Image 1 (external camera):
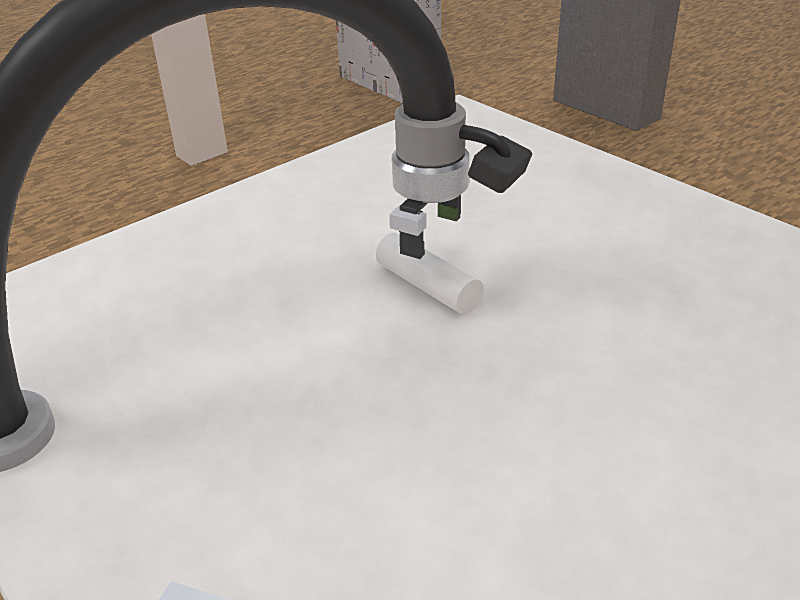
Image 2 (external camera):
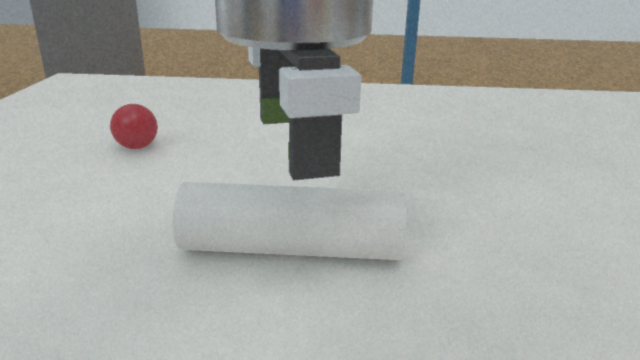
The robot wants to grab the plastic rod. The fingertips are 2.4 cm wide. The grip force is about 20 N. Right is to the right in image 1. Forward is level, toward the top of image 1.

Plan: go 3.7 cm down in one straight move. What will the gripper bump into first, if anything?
Nothing
